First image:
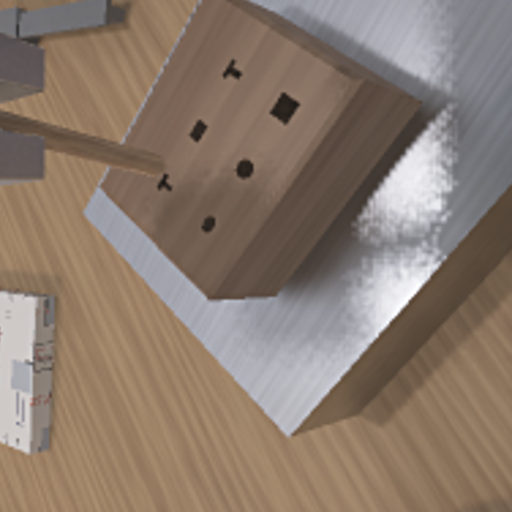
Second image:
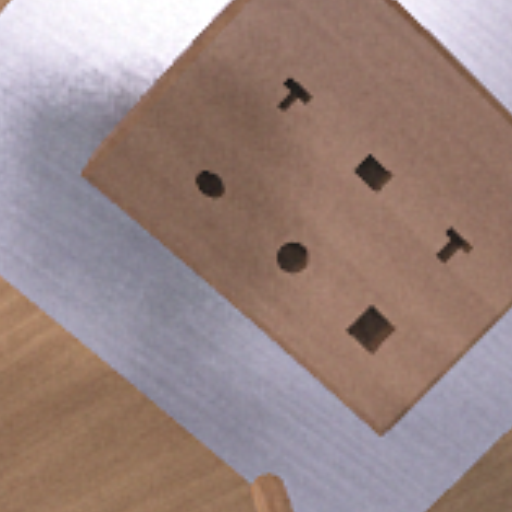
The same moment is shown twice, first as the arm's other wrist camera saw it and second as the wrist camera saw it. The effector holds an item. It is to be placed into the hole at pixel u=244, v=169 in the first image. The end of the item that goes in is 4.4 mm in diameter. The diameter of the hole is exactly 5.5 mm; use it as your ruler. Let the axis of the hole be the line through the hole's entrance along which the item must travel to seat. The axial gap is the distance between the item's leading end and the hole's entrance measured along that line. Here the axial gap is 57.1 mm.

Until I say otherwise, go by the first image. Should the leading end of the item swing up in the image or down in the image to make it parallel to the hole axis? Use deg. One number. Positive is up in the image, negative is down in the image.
4
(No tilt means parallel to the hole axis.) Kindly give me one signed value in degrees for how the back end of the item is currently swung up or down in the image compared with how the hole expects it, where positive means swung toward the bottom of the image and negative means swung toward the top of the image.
-4°
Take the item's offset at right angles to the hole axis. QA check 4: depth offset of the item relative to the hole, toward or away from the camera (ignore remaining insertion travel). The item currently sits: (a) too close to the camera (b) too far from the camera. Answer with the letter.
a
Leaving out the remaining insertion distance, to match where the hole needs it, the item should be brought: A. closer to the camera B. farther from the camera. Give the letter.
B
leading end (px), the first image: (163, 167)
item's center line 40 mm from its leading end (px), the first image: (2, 125)
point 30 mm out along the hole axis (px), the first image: (175, 157)
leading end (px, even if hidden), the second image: (265, 481)
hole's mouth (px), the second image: (292, 257)
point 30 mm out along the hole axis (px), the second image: (308, 298)
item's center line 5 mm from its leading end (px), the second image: (270, 496)
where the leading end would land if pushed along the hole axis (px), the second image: (246, 360)
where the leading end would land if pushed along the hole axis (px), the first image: (309, 188)
